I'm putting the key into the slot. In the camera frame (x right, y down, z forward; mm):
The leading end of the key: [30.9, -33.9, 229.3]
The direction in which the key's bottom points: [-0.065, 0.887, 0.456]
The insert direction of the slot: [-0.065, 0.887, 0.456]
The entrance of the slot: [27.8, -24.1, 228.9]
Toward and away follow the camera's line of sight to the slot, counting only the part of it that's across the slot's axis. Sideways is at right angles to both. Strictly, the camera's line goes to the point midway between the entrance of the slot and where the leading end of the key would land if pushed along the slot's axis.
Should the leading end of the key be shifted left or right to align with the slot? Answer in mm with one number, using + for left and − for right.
+1.8
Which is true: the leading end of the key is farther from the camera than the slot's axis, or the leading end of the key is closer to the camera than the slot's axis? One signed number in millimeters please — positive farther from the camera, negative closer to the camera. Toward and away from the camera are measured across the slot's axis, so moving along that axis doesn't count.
+5.1
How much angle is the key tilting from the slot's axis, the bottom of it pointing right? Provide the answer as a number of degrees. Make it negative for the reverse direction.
0.0
